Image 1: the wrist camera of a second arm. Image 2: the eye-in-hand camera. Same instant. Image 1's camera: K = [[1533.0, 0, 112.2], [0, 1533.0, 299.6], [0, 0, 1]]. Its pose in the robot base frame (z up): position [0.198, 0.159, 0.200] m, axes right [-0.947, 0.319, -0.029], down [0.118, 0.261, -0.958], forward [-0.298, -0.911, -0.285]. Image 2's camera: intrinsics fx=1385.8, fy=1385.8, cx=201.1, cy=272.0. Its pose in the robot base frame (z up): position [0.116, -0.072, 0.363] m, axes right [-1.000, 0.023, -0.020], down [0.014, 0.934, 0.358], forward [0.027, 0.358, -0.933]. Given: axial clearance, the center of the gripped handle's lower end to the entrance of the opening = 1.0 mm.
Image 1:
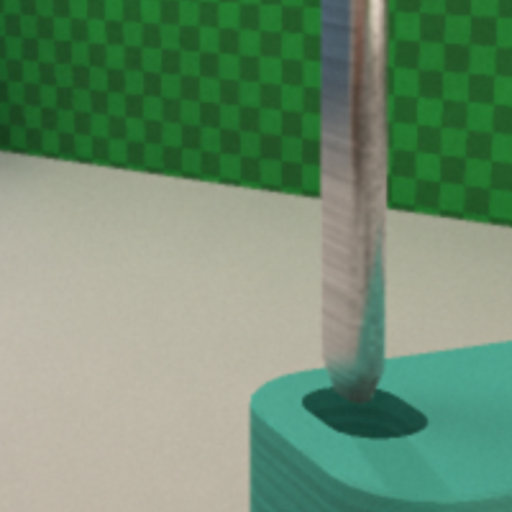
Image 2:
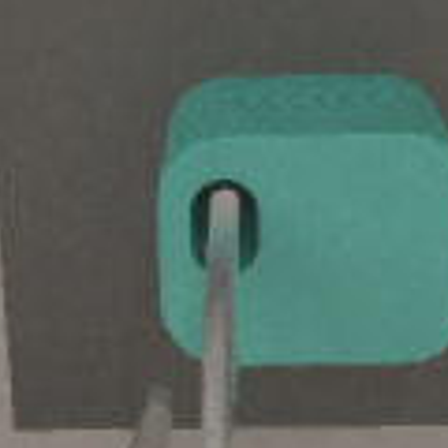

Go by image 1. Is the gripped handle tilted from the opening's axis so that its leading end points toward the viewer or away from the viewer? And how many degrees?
0 degrees

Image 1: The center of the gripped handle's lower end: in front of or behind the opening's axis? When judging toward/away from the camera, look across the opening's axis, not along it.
Behind

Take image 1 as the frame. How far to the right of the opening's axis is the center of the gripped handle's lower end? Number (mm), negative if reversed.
-1.4

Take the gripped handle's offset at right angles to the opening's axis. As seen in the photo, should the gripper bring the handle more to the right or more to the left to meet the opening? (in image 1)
It should bring it more to the right.

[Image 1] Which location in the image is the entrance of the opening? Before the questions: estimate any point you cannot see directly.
[363, 411]

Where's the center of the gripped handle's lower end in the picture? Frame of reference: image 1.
[352, 394]

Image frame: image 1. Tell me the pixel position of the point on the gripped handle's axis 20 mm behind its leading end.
[353, 231]

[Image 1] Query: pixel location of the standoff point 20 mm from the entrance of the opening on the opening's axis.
[366, 246]

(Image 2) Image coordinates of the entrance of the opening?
[224, 228]

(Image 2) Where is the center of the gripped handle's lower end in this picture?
[225, 212]

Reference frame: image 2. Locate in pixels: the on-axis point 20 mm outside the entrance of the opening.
[224, 269]

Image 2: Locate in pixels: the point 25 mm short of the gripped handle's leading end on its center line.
[223, 261]

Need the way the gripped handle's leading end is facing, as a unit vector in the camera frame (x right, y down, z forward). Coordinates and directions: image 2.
[0.03, -0.35, 0.94]

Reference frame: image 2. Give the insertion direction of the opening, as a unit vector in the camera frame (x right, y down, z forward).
[0.02, -0.36, 0.93]

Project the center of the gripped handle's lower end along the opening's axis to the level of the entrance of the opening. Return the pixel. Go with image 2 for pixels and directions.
[225, 210]

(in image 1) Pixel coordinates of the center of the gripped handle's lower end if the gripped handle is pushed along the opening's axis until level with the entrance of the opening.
[352, 401]
